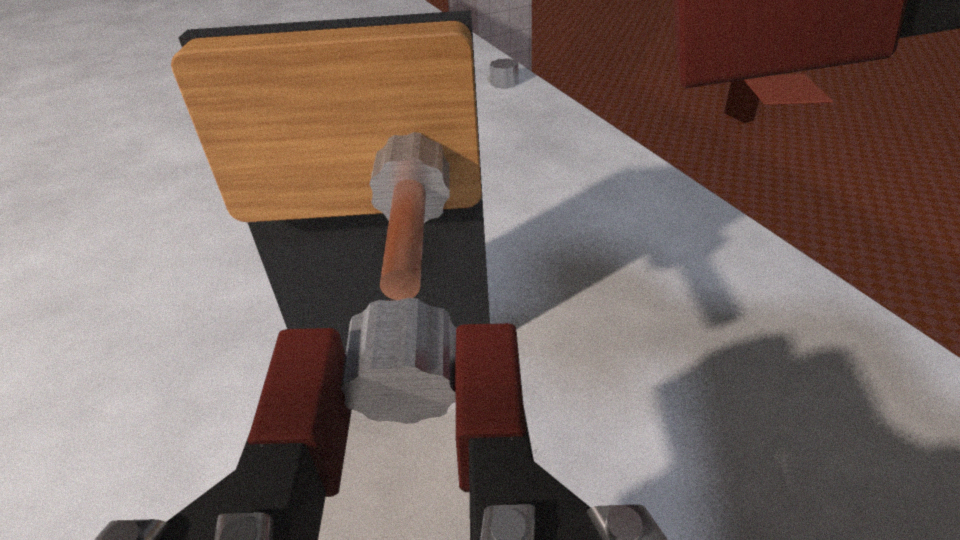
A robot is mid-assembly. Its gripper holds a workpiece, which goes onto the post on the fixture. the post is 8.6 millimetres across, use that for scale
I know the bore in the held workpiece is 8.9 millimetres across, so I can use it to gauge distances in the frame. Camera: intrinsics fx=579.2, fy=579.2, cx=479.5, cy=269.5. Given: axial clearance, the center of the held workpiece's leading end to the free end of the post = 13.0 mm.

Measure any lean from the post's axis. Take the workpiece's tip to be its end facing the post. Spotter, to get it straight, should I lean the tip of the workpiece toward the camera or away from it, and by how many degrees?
Away from the camera, 10°
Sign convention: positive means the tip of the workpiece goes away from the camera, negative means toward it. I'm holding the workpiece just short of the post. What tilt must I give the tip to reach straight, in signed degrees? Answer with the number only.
10
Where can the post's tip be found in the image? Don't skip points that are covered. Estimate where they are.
(400, 285)
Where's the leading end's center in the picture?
(404, 329)
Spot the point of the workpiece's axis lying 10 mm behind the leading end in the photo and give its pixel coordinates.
(401, 374)
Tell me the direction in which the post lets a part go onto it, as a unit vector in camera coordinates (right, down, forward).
[-0.04, -0.63, 0.77]
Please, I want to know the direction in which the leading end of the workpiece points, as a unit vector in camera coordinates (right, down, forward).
[-0.03, -0.75, 0.66]
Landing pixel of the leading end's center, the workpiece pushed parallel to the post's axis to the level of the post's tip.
(407, 286)
